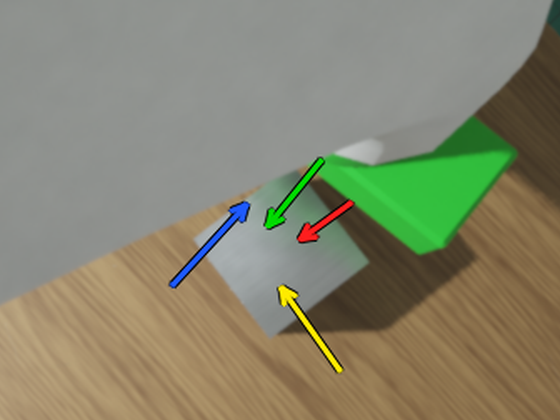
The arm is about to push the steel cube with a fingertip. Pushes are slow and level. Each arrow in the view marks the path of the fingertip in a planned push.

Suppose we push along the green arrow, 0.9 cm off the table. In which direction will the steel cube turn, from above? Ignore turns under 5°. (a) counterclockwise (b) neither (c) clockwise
a
